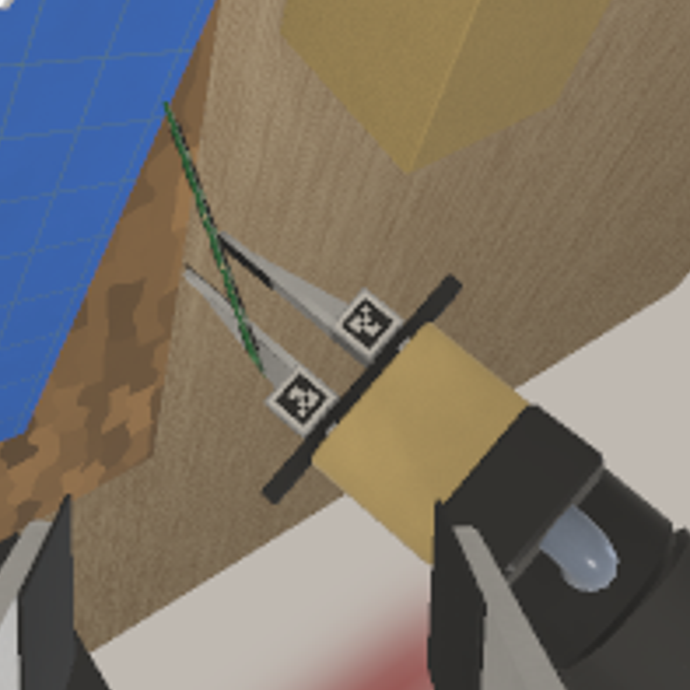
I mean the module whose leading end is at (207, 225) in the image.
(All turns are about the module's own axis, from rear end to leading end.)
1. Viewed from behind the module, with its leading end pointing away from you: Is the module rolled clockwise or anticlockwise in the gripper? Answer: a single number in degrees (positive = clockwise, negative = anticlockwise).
-30

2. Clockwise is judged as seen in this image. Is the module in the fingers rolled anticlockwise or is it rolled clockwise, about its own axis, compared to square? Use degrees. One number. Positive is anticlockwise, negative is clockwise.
-30

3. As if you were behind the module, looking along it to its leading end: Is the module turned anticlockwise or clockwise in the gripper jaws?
anticlockwise
